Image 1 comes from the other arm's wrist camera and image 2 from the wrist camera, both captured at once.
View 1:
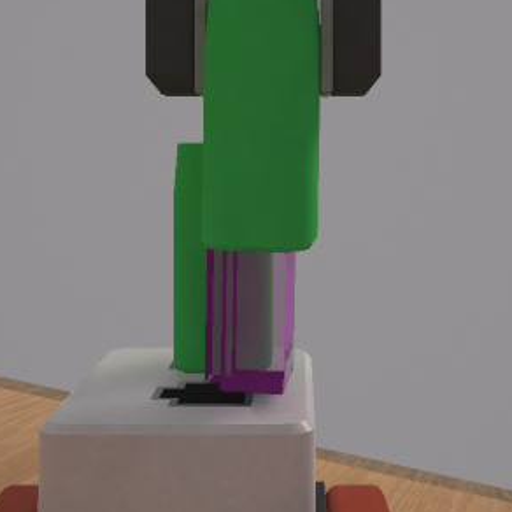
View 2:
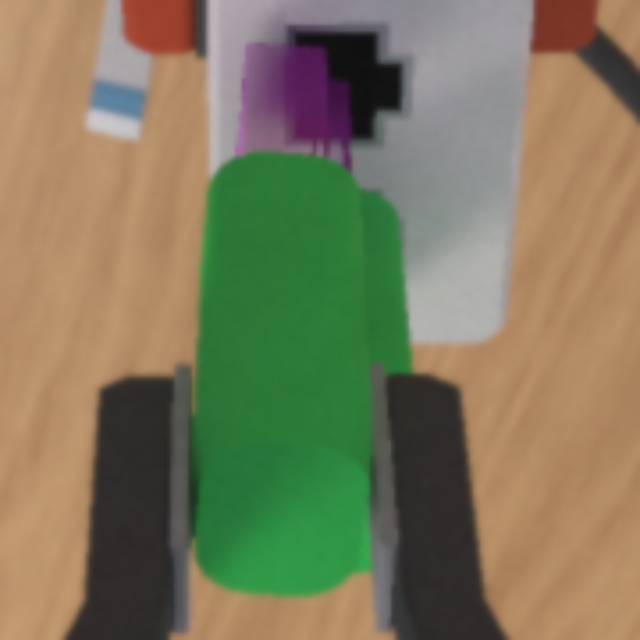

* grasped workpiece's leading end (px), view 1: (258, 381)
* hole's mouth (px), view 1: (213, 393)
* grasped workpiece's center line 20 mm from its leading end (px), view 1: (261, 197)
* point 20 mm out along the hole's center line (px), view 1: (214, 209)
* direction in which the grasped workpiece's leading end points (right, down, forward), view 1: [-0.02, 1.00, 0.02]
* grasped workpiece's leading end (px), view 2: (279, 98)
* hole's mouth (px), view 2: (335, 86)
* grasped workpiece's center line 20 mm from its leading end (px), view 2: (279, 272)
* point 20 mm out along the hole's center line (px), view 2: (347, 266)
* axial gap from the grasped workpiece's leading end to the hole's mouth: 1.3 mm
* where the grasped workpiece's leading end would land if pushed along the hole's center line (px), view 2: (279, 87)
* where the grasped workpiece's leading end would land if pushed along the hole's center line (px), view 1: (258, 393)
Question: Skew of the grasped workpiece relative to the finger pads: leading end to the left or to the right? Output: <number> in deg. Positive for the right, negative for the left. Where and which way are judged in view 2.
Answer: +1.0
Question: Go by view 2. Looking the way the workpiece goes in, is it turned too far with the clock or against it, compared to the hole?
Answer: With it
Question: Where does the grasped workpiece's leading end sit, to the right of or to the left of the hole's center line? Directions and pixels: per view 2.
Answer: left
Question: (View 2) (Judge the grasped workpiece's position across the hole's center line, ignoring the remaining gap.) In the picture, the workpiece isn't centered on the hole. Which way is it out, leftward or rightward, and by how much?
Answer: Leftward, 4.8 mm
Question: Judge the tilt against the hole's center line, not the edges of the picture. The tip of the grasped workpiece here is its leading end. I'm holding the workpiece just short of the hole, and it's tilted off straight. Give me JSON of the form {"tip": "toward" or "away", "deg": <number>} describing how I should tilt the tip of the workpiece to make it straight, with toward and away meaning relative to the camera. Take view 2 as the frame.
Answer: {"tip": "toward", "deg": 2.4}
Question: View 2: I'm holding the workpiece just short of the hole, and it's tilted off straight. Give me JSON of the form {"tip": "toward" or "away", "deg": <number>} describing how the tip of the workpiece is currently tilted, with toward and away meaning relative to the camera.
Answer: {"tip": "away", "deg": 2.4}
